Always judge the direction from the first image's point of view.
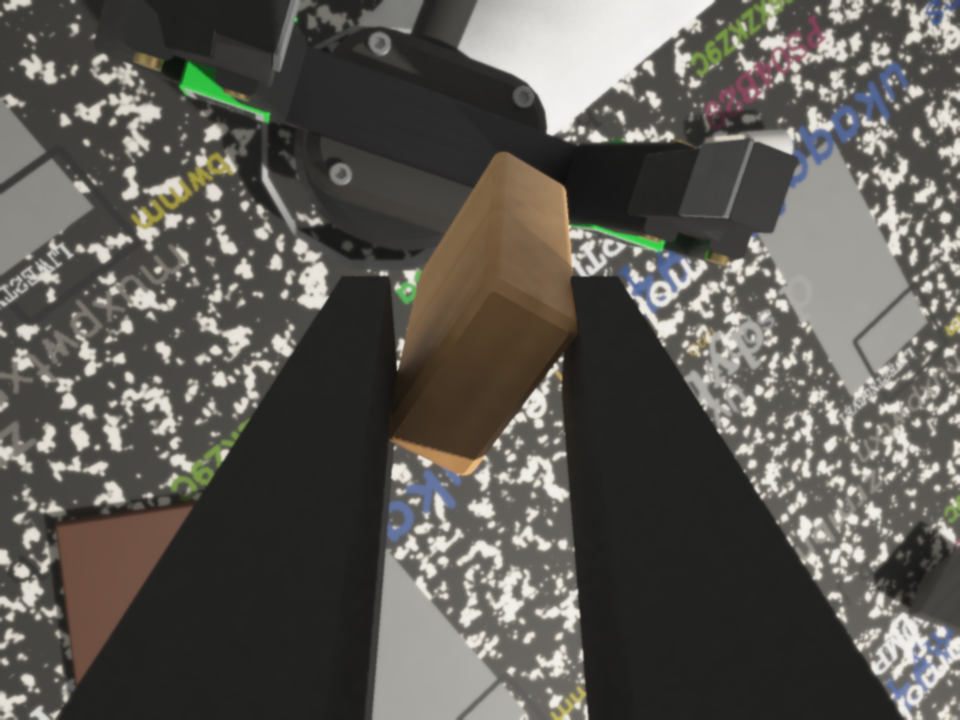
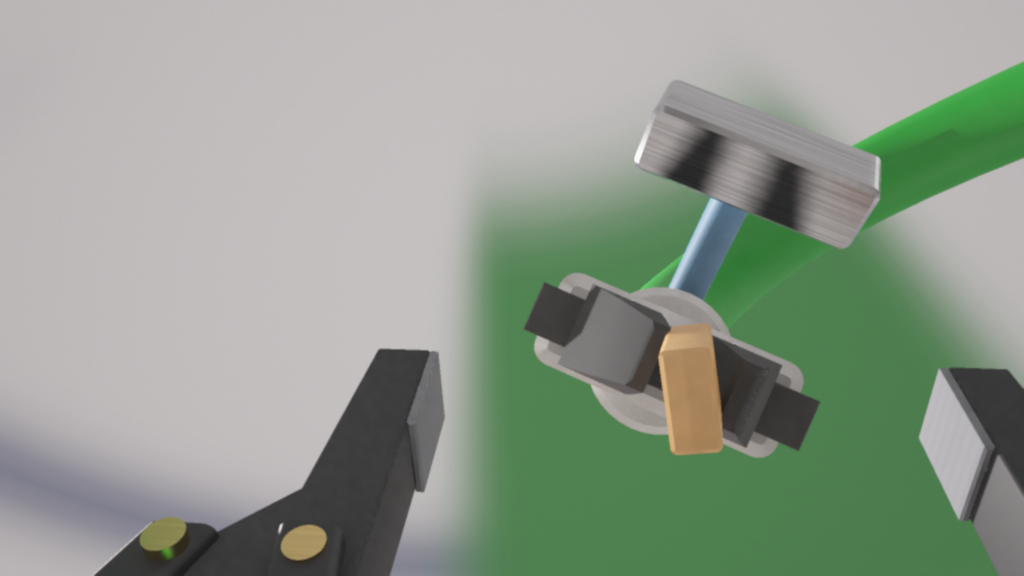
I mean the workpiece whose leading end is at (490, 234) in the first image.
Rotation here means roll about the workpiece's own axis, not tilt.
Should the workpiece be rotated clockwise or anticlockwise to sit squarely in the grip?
anticlockwise

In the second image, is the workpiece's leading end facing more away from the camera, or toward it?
toward

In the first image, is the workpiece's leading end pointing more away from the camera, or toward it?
away
